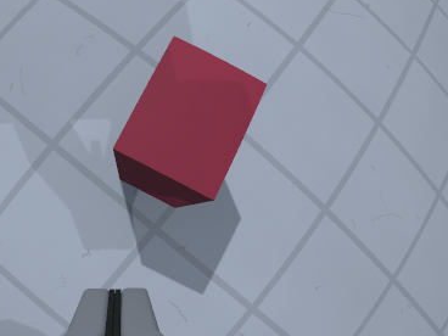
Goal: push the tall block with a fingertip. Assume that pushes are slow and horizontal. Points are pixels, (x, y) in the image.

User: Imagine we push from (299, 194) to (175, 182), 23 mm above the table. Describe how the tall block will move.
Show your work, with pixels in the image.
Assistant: In the image, it goes mostly left.
The center of mass is at (175, 143). Projected to the push's height, it's at (170, 150).
The push's line passes below the center of mass.
Pushing left, below the center of mass, turns it clockwise.
Answer: It slides, and turns clockwise by about 45° (seen from above).
